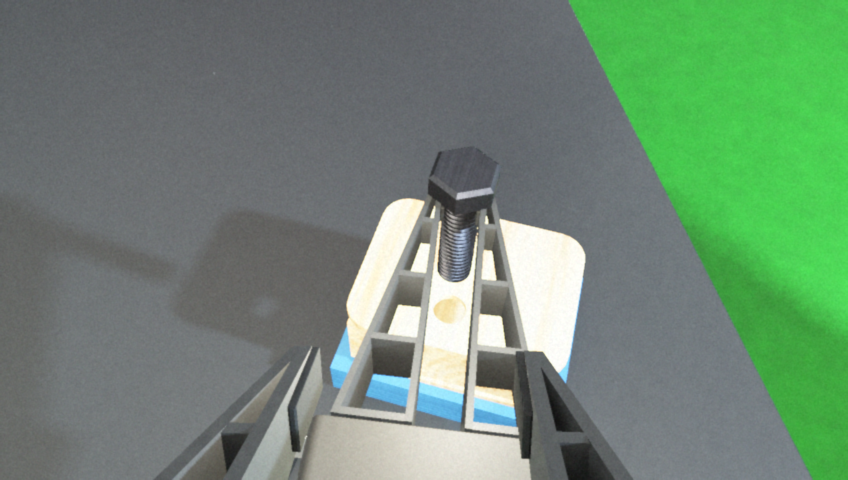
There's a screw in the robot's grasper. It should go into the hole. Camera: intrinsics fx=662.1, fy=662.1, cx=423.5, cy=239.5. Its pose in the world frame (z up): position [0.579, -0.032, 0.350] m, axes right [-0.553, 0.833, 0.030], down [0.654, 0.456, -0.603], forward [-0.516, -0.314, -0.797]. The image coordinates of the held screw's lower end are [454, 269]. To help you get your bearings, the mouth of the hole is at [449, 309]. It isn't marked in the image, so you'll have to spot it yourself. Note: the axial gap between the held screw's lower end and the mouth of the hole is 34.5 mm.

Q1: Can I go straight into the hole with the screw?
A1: Yes. It's lined up and straight, so guide it straight in.

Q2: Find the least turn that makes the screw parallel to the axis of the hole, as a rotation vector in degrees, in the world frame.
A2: [0, 0, 0]

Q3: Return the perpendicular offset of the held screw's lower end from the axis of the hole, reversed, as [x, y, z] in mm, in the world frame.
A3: [0.1, 0.2, 0.0]
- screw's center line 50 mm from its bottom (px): [462, 197]
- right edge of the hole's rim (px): [466, 311]
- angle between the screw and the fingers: 89.9 degrees
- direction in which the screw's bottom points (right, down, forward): [-0.03, 0.60, 0.80]
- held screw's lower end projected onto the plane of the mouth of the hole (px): [449, 308]
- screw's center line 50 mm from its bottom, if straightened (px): [462, 197]
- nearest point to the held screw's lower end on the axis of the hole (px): [454, 269]
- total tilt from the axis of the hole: 0.1 degrees
